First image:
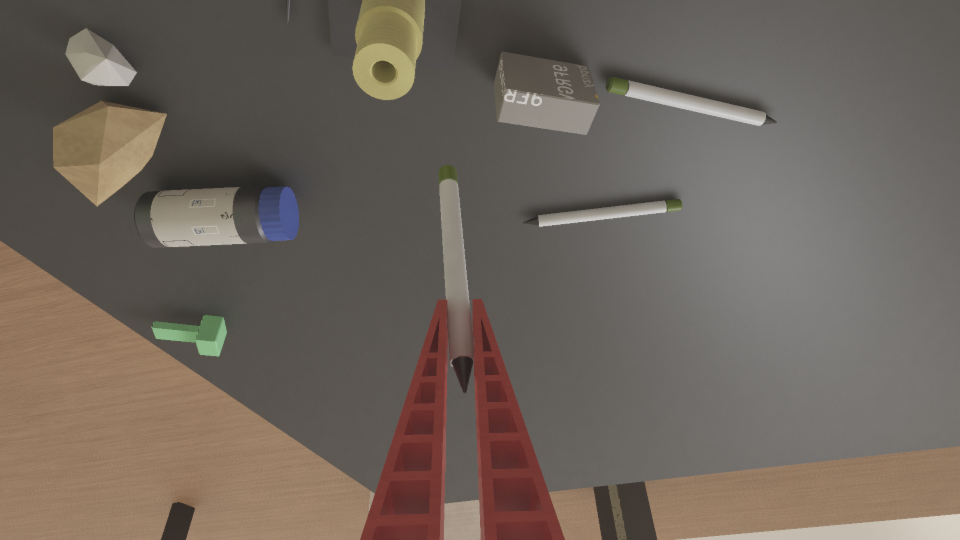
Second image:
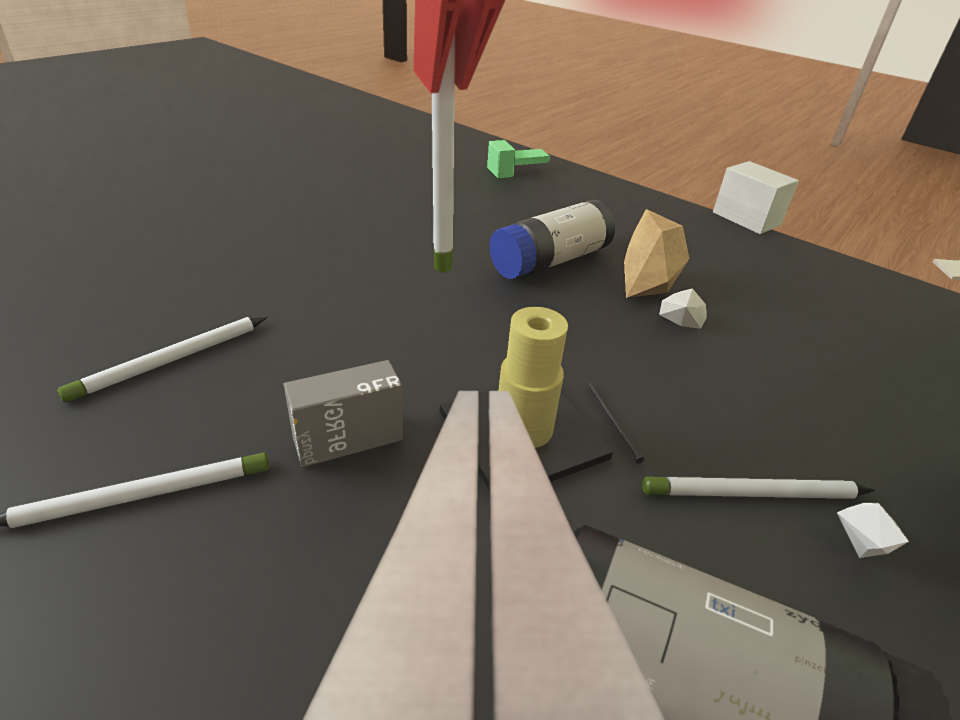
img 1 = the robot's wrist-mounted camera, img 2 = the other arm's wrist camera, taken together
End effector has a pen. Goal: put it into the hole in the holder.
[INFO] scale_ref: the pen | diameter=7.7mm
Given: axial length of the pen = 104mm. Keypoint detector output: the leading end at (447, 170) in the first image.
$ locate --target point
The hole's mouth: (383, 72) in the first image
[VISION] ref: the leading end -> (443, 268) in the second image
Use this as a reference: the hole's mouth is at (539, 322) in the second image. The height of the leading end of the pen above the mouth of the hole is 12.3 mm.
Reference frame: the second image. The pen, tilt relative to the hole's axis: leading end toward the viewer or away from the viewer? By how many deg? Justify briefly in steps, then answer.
Leading end at (443, 268)
50 mm back along its center line: (443, 152)
If it were straight, that would be at (446, 149)
The difference has a component of 3.5 px toward the viewer
At about 1.02 px/mm, that's 3.5 / 1.02 = 3.4 mm
Its rear end leans asin(3.4 / 50) = 4° that way, so its leading end points away from the viewer
Final answer: 4° away
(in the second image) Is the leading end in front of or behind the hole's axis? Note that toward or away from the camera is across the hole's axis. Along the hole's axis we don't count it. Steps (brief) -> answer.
The second image: leading end at (443, 268), hole at (539, 322)
The first image: leading end at (447, 170), hole at (383, 72)
Let g be the gap along the axis, d the offset away from the second image's camera, and s the offset to the right in the second image
s ≈ -41.3 mm
In the second image it looks 16.5 mm out along the axis: 0.82 g + 0.56 d + 0.06 s = 16.5
In the first image it looks 32.2 mm out along the axis: 0.52 g + 0.79 d - 0.33 s = 32.2
Solving: g = 12.9 mm, d = 15.0 mm
Final answer: Behind
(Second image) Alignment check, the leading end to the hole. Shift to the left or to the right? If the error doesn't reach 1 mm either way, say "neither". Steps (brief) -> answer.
Leading end at (443, 268), hole at (539, 322)
Gap along the axis ≈ 12.3 mm
Pushed straight in, it lands at (442, 293)
Its miss has a component of 98.9 px to the left
Scale that way ≈ 2.4 px/mm
Offset = 98.9 / 2.4 = 41.2 mm
Final answer: Right
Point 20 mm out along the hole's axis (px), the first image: (379, 103)
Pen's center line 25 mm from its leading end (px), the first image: (450, 210)
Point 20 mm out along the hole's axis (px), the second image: (545, 280)
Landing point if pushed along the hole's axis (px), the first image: (447, 152)
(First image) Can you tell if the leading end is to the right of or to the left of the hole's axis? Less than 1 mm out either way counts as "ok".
Right
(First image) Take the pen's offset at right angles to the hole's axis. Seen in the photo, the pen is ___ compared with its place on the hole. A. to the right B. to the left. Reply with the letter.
A
